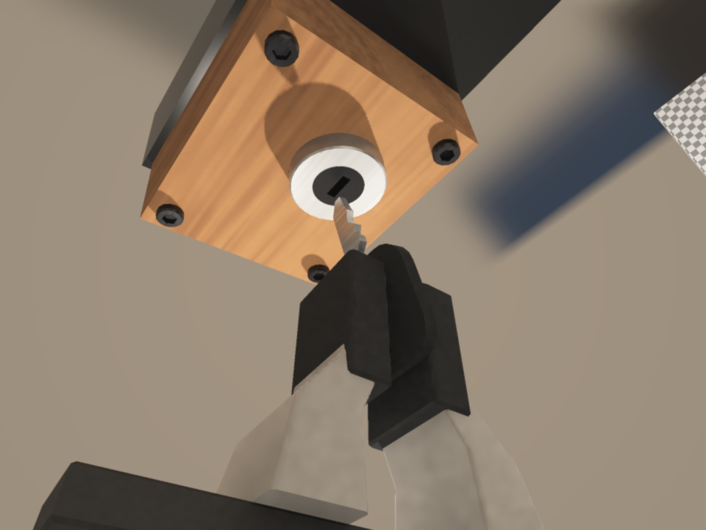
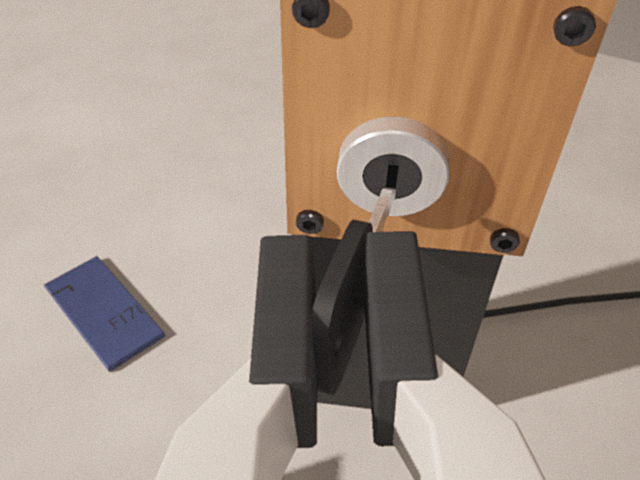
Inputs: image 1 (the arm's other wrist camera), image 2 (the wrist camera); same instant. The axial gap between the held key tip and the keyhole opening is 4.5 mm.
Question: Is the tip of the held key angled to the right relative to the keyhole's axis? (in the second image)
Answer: yes
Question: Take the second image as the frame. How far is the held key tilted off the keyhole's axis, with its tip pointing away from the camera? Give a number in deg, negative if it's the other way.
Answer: 1
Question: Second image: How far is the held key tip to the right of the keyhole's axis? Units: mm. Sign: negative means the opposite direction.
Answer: -0.1
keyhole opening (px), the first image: (338, 186)
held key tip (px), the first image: (340, 200)
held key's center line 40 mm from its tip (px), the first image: (393, 363)
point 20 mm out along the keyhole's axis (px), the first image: (345, 251)
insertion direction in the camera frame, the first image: [-0.09, -0.77, 0.63]
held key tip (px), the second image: (390, 192)
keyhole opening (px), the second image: (392, 177)
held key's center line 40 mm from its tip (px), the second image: (325, 353)
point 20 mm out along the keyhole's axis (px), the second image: (387, 249)
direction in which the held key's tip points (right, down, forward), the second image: [0.34, -0.67, 0.66]
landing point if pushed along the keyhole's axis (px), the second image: (391, 177)
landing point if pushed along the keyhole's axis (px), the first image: (338, 186)
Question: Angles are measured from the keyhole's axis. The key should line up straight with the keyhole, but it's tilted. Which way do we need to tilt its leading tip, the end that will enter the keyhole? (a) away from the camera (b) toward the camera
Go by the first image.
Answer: a
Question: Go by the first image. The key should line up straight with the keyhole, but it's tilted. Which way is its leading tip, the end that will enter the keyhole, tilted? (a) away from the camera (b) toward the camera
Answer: b
